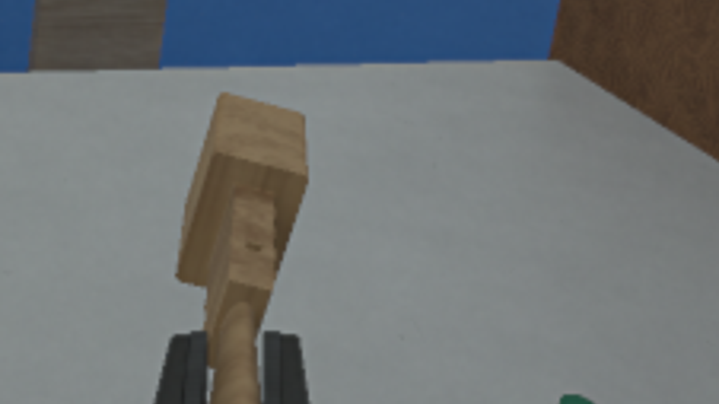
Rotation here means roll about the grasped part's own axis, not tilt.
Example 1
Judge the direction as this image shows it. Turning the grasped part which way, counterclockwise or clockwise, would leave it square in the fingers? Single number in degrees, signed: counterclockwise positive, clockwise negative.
16
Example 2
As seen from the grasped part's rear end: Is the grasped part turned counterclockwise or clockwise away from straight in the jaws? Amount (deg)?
Clockwise, 16°
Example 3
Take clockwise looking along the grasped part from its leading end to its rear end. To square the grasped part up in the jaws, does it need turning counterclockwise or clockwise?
Clockwise
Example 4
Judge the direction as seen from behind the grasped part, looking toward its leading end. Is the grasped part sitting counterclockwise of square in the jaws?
No
